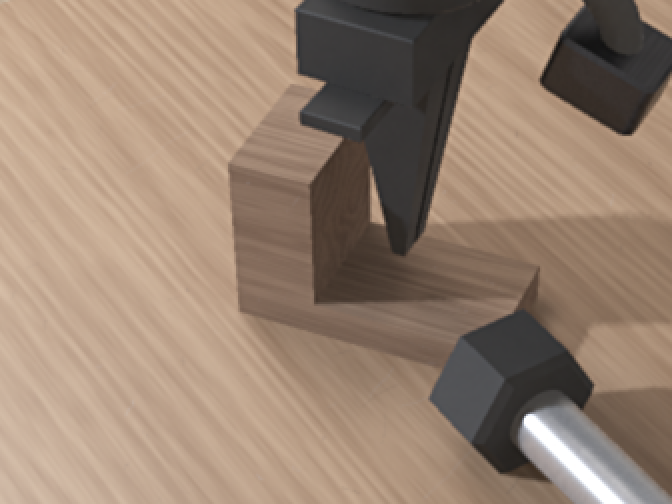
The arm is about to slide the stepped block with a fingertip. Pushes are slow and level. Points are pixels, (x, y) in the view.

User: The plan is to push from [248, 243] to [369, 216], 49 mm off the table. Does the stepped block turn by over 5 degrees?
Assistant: Yes.
